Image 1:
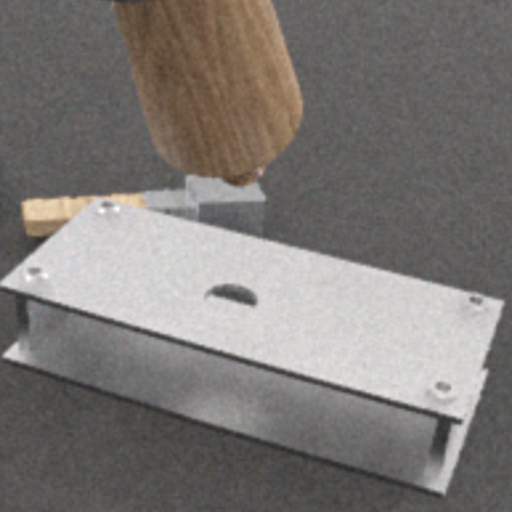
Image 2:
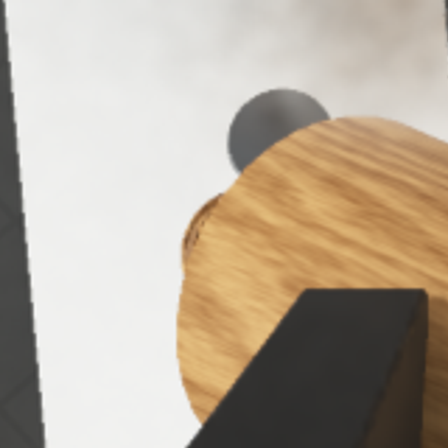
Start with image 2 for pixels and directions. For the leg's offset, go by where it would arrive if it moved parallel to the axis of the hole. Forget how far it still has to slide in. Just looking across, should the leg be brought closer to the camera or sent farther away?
closer
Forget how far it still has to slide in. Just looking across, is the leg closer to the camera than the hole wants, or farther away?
farther away
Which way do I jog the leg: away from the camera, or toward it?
toward
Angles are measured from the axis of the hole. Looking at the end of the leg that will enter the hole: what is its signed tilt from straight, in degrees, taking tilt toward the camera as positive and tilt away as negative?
-13°
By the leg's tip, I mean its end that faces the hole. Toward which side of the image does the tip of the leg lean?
Left
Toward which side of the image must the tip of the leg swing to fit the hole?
Right
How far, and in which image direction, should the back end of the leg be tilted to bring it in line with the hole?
32° to the left
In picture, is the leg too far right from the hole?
No
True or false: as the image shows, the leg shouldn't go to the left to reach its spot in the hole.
True
